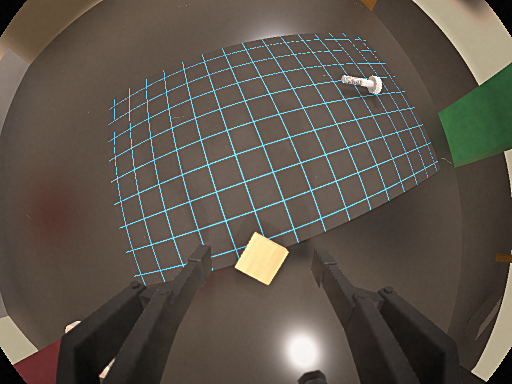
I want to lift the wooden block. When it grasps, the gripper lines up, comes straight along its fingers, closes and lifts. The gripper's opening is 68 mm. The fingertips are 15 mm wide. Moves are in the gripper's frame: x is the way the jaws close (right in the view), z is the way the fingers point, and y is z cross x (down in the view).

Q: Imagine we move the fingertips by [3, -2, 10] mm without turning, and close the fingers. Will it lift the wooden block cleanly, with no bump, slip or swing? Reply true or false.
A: true

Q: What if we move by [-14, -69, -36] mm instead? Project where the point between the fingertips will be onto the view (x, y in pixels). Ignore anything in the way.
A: [232, 145]

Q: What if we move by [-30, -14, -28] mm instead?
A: [205, 259]
